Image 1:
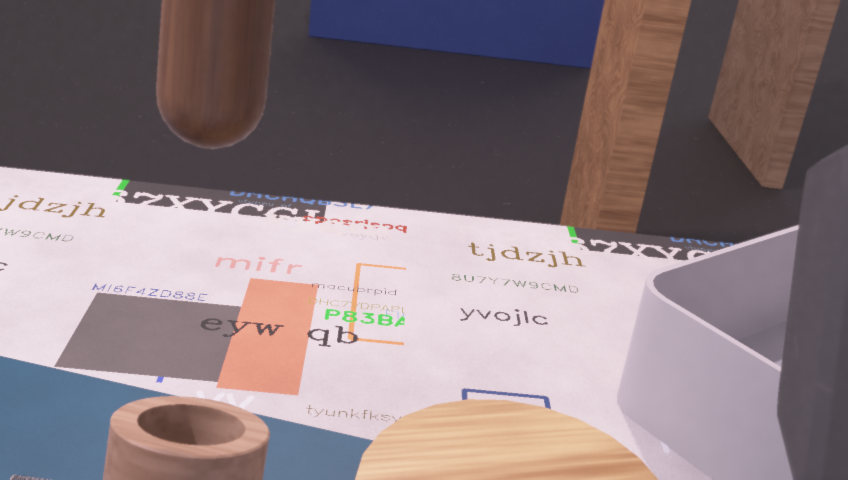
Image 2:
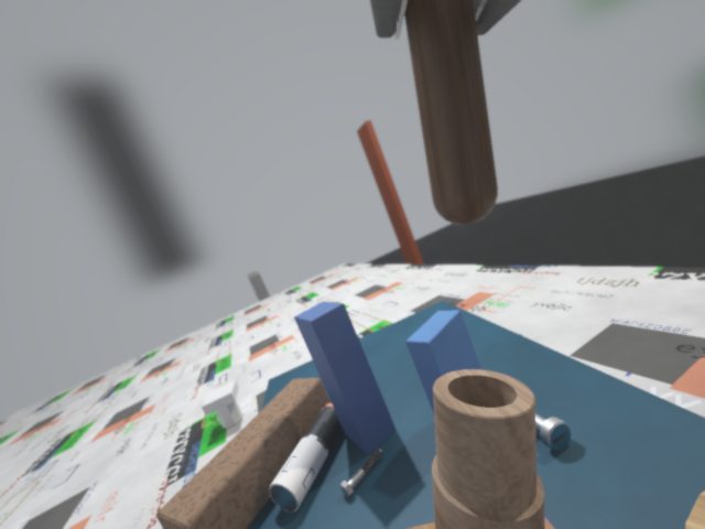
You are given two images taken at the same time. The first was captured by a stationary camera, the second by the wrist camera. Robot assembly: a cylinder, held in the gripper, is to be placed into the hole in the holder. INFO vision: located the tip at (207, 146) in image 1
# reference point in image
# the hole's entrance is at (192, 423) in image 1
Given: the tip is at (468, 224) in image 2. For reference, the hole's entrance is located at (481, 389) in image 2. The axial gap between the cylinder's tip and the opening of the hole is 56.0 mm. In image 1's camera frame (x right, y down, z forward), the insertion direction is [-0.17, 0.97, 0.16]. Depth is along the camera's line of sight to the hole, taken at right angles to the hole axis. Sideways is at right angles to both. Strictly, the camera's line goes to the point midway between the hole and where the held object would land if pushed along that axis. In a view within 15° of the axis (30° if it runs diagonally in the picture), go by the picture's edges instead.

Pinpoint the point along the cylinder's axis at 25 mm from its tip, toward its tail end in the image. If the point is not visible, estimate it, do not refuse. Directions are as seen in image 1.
(217, 16)
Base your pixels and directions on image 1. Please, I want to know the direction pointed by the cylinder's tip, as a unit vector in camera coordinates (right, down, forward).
[-0.13, 0.96, 0.25]
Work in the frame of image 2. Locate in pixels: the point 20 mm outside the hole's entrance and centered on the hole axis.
(478, 332)
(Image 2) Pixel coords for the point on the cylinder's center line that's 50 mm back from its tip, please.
(446, 70)
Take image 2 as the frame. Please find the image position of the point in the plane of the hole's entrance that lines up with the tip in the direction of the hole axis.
(474, 382)
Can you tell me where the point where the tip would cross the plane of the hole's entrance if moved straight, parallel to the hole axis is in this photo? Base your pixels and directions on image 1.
(169, 417)
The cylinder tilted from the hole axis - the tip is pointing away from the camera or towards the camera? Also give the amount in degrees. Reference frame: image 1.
away, 4 degrees
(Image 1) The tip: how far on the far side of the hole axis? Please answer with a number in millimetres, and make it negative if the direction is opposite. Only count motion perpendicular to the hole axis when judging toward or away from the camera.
2.4
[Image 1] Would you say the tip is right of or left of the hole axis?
left
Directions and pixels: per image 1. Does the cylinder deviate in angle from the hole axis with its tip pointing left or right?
right
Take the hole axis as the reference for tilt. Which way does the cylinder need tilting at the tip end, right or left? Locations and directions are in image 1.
Left
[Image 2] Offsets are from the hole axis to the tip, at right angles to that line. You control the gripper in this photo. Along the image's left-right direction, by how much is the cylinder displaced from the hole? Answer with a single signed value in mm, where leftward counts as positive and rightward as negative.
+2.0 mm
